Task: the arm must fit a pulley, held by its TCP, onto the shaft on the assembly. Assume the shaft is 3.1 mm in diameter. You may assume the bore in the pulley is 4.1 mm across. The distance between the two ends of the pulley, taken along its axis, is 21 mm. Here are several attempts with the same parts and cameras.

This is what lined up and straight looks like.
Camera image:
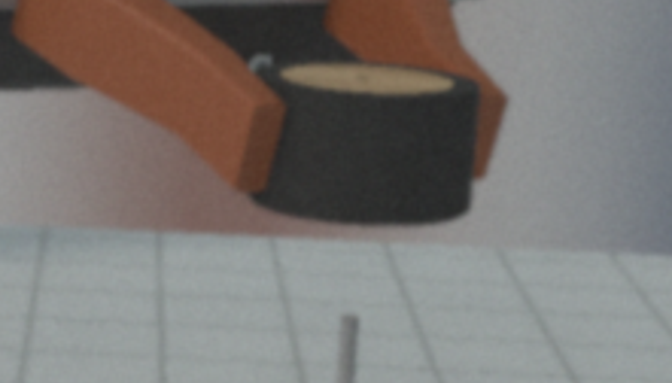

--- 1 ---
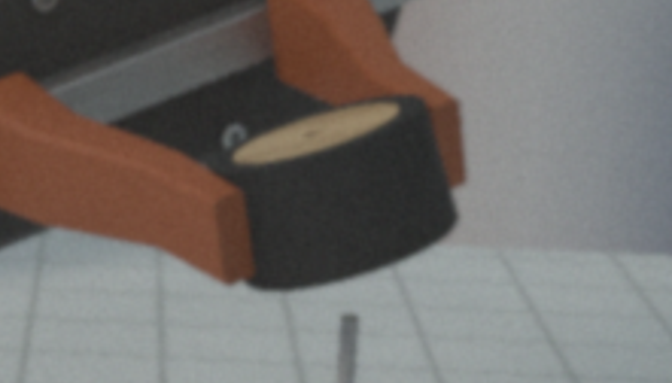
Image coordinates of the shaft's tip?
[350, 316]

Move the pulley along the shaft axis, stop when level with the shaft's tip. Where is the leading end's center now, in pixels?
[346, 319]

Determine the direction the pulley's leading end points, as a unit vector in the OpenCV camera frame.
[0.31, 0.92, 0.24]

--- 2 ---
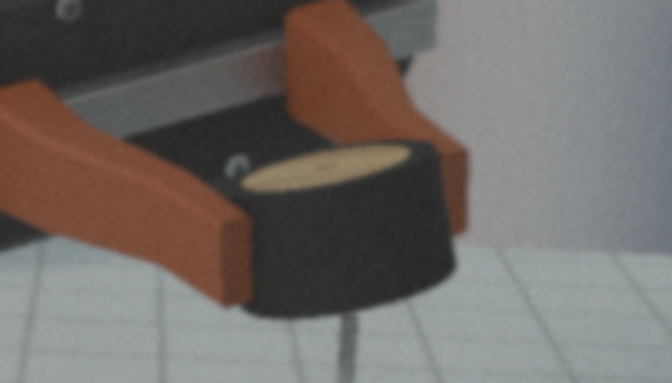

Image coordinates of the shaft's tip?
[350, 316]

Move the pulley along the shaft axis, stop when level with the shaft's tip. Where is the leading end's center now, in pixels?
[346, 315]

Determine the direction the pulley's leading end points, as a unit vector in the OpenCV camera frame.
[0.20, 0.95, 0.23]

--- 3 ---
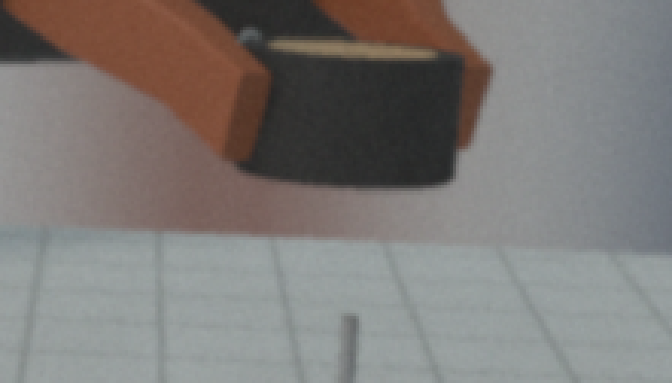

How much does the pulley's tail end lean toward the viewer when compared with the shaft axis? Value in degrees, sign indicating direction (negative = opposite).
-3.3

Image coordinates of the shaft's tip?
[350, 316]

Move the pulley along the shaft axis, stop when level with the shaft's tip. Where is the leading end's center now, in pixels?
[334, 308]

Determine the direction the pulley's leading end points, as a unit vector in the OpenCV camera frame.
[-0.05, 0.98, 0.20]

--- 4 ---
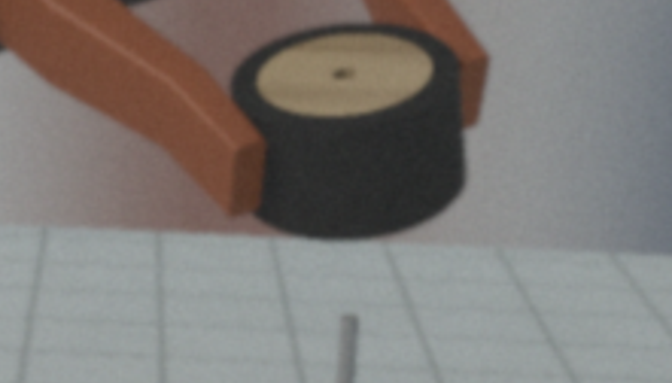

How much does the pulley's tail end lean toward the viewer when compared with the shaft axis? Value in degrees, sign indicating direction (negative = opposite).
19.0

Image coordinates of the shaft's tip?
[350, 316]

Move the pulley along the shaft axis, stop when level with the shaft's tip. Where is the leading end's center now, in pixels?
[345, 315]

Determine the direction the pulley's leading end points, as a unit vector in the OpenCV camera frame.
[0.13, 0.83, 0.54]

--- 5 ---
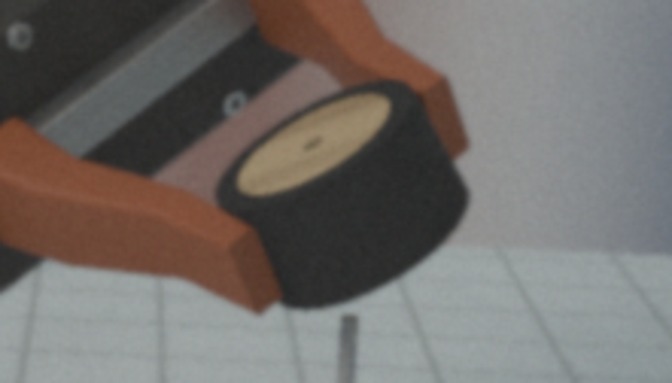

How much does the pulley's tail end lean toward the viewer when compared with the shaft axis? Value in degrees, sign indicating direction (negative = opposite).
13.9

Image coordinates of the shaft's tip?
[350, 316]

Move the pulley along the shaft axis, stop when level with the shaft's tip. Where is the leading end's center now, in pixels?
[367, 314]

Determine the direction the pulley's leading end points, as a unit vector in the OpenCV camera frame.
[0.50, 0.79, 0.36]

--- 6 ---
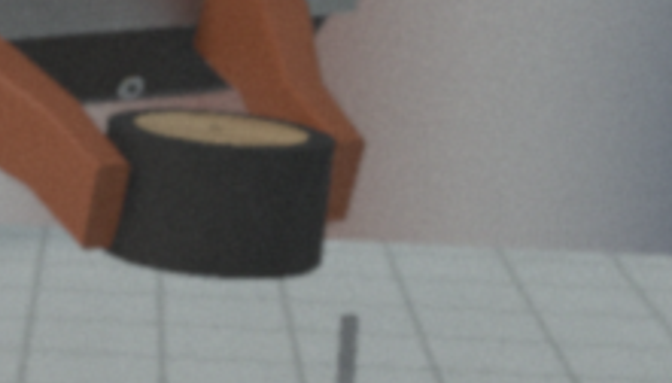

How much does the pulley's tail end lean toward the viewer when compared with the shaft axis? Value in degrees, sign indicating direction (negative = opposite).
-0.7

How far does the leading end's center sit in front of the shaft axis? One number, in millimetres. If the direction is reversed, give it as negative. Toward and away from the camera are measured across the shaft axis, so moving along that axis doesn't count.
10.0

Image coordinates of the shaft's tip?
[350, 316]

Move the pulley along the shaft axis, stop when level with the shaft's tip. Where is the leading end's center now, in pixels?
[204, 321]

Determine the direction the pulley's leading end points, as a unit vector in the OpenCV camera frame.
[-0.09, 0.96, 0.25]

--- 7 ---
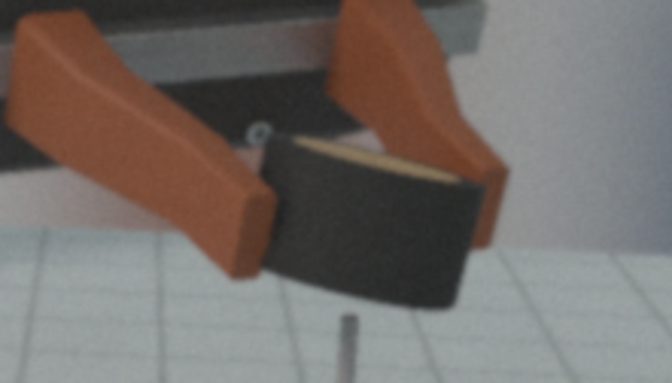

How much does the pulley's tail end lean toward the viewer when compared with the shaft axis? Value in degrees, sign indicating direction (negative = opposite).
-5.7

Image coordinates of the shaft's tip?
[350, 316]

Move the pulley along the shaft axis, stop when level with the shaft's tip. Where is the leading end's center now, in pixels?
[342, 319]

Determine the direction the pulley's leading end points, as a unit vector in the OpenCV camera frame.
[-0.23, 0.96, 0.18]
